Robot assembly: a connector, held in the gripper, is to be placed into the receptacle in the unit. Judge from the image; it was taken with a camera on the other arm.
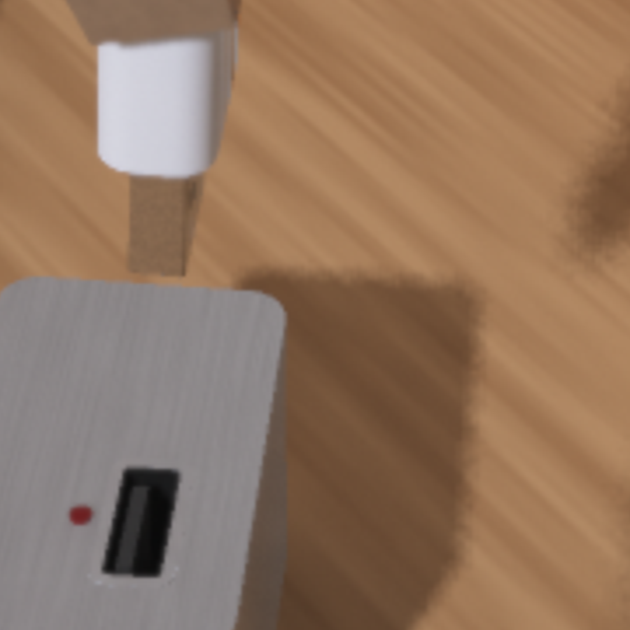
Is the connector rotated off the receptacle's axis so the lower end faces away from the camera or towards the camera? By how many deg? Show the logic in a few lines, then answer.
If it were straight, the connector would be seen about 50° from end-on
It's seen about 51° from end-on
Its top leans 51 - 50 = 1° away from the camera, so its lower end points towards the camera
So: 1° towards

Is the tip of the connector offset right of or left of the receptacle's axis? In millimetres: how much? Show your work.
Lower end at [167, 228], receptacle at [142, 521]
Gap along the axis ≈ 32.8 mm
Pushed straight in, it lands at [178, 519]
Its miss has a component of 35.9 px right
Scale that way ≈ 11.61 px/mm
Offset = 35.9 / 11.61 = 3.1 mm
So: 3.1 mm right

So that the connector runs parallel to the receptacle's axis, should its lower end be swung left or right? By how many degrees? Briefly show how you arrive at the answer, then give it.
Lower end at [167, 228]
10 mm back along its center line: [168, 128]
If it were straight, that would be at [163, 129]
The difference has a component of 5.6 px right
At about 12.94 px/mm, that's 5.6 / 12.94 = 0.4 mm
Its top leans asin(0.4 / 10) = 2° that way, so its lower end points left
So: 2° right

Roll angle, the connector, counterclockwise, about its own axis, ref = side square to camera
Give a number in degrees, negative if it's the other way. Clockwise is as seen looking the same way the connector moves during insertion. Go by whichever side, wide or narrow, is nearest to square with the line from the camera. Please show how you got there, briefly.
Across its lower end, its midline runs from [139, 226] to [195, 231]
Square to the camera, that would run from [138, 228] to [195, 229]
So it's rolled about 7° clockwise
So: -7

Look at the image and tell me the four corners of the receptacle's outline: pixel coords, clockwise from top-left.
[124, 466], [182, 470], [160, 579], [100, 574]

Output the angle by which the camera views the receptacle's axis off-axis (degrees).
44

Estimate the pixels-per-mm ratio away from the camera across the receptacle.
8.6

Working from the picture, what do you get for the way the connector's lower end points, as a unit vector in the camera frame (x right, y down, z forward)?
[-0.05, 0.84, 0.54]

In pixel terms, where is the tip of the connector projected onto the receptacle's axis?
[128, 230]
